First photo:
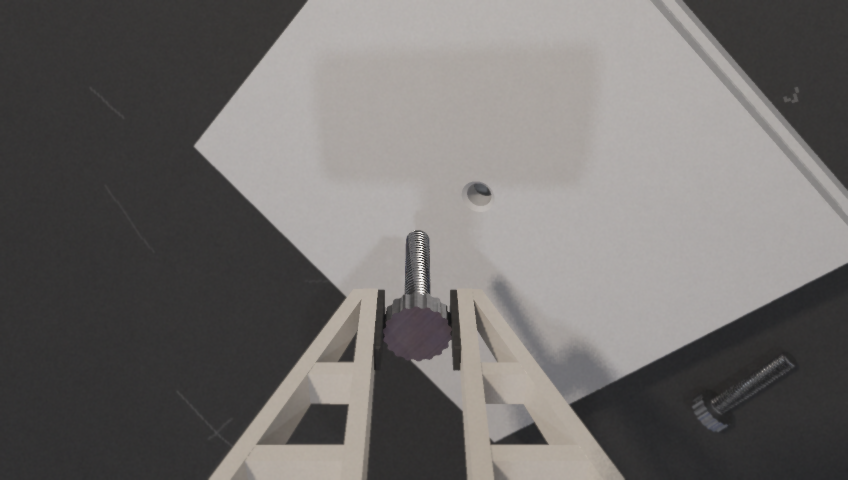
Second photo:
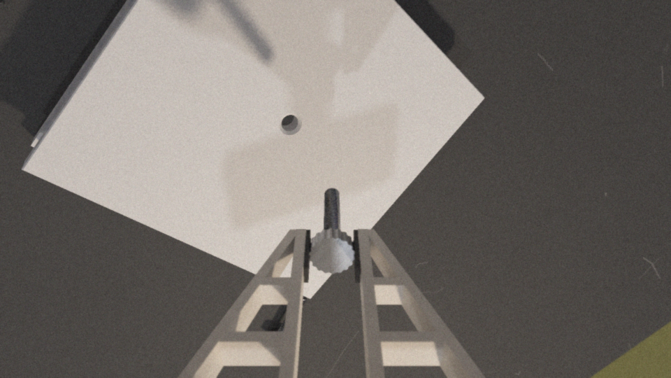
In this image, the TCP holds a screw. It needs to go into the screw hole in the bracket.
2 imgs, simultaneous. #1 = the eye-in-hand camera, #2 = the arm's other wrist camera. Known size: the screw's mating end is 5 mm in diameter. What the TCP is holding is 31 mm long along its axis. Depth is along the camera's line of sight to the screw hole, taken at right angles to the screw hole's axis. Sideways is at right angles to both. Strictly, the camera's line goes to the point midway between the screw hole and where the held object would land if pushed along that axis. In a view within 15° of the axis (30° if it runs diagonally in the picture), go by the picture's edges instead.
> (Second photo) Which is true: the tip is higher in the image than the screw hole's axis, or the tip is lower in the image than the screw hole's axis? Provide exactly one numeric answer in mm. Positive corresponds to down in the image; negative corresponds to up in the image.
+8.9
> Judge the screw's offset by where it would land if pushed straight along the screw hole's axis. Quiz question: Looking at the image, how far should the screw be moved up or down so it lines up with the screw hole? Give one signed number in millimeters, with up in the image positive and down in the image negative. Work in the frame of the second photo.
+8.9 mm
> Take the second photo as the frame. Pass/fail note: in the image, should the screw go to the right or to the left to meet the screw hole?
To the left
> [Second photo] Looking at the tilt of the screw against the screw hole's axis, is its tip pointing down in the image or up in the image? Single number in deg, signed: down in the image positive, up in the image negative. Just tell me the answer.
0
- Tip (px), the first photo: (417,239)
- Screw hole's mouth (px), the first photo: (478,196)
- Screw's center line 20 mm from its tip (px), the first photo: (417,295)
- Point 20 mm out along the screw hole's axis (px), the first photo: (453,235)
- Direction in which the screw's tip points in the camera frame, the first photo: [0.00, -0.51, 0.86]
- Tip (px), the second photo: (332,194)
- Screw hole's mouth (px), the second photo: (290,124)
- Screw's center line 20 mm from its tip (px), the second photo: (332,230)
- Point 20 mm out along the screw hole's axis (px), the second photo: (307,146)
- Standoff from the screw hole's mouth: 38.3 mm
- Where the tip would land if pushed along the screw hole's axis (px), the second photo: (297,145)
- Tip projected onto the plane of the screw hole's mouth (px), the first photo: (470,163)
